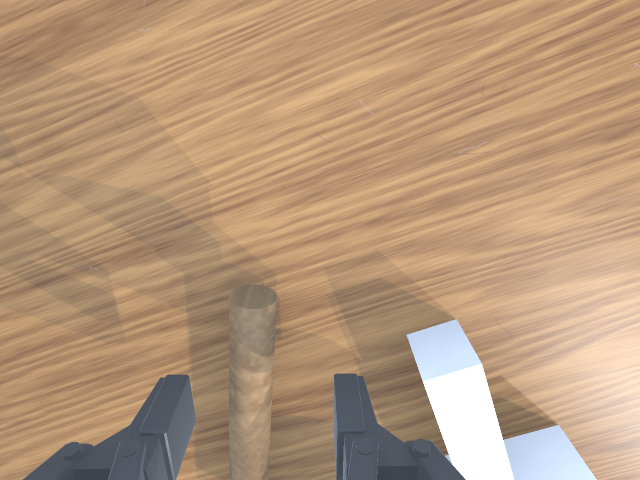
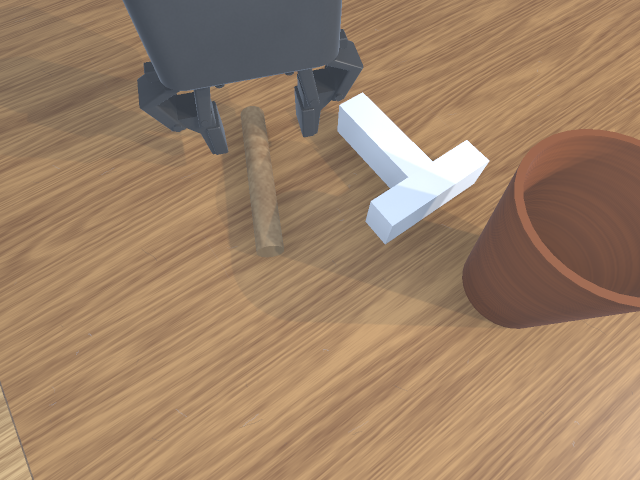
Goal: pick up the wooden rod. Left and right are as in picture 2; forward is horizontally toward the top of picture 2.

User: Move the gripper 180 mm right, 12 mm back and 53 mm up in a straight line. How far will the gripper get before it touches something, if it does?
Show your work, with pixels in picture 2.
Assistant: Path of the gripper's tip: (263, 132) to (601, 83)
Height above the table: 24 mm to 76 mm
Nothing is in the way.
Answer: All the way
